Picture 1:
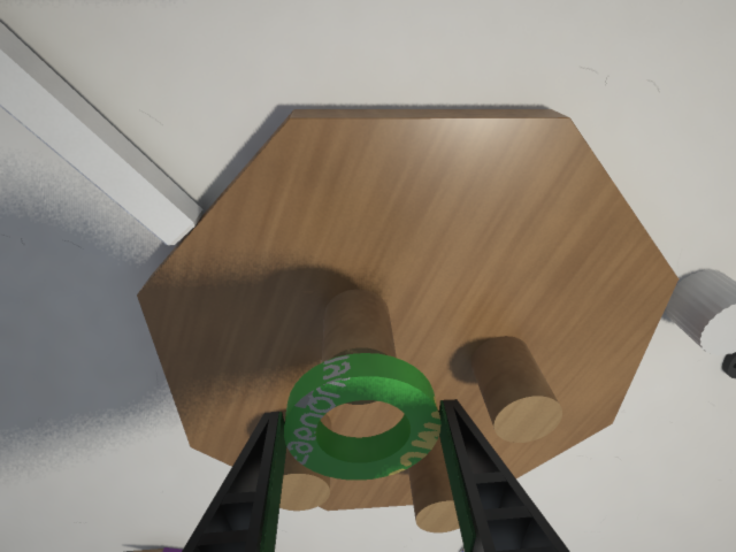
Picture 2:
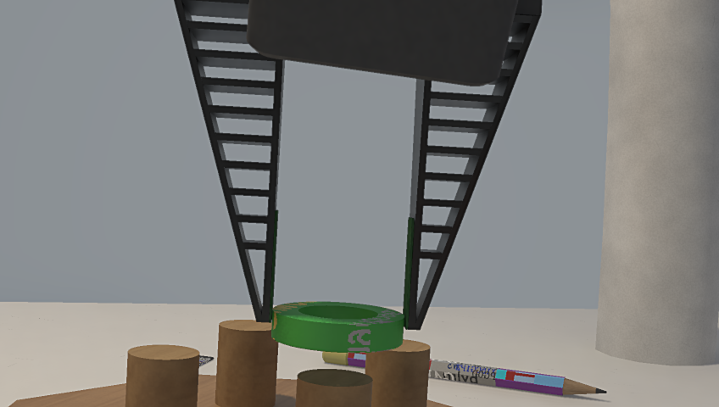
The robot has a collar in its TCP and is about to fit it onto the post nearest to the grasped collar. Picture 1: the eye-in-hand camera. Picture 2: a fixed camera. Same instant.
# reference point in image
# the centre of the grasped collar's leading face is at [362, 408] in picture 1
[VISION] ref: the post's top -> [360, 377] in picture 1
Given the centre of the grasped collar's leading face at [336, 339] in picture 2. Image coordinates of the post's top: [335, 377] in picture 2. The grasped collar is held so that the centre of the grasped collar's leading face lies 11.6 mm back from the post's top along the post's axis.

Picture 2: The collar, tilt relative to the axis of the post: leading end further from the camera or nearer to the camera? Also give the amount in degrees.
0°
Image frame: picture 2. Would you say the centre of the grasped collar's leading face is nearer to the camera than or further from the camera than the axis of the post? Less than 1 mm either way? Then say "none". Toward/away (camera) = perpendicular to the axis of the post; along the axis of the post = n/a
none
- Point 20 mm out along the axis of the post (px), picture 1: [363, 435]
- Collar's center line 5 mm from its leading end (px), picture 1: [362, 423]
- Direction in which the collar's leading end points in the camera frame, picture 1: [-0.08, -0.54, 0.84]
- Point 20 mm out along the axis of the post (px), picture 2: [338, 310]
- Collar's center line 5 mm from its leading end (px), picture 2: [337, 322]
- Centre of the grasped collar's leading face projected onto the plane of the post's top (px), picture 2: [334, 377]
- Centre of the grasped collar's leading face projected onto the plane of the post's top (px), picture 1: [360, 376]
